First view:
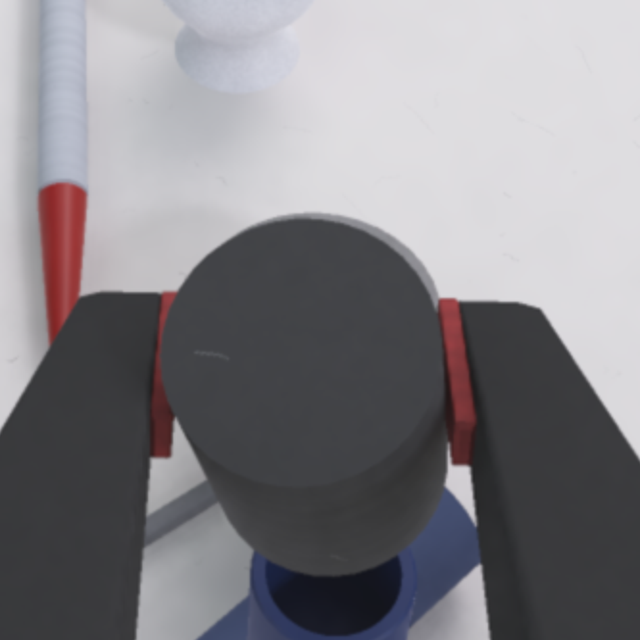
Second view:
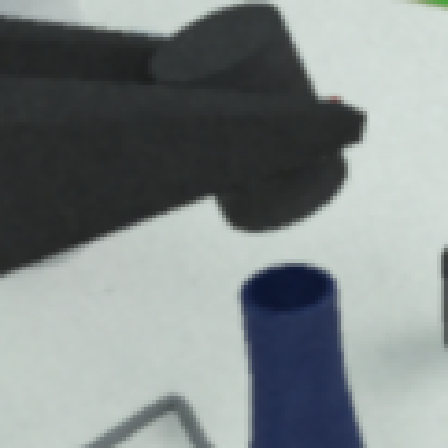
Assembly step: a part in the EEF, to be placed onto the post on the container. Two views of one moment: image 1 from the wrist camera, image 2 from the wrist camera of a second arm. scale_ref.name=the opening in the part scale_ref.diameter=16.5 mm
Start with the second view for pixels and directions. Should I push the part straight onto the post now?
No. Tilt the part's top 16.8° right and 2.5° away from the camera, pivoting on its lower end. Shift the part 1.2 mm left and 2.2 mm toward the camera. Then push it straight on.
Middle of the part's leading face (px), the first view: (329, 457)
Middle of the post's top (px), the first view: (333, 572)
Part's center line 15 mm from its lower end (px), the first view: (314, 400)
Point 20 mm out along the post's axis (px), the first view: (346, 451)
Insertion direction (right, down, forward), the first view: [-0.02, 0.68, 0.73]
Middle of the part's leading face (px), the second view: (285, 191)
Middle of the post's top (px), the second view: (287, 288)
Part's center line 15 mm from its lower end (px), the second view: (246, 108)
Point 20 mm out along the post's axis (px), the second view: (275, 171)
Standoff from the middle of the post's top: 15.4 mm
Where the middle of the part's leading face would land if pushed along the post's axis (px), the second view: (295, 279)
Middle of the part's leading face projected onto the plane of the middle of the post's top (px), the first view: (320, 548)

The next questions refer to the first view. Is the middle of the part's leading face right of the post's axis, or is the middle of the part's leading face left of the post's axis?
Left

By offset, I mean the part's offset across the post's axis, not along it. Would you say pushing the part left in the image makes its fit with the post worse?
Yes

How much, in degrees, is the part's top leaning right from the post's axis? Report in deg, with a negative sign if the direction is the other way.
-5.8

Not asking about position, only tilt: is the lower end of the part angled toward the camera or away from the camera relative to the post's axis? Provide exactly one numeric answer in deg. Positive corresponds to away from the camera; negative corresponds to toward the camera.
16.0

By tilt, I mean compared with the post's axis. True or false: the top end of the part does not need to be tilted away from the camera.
False
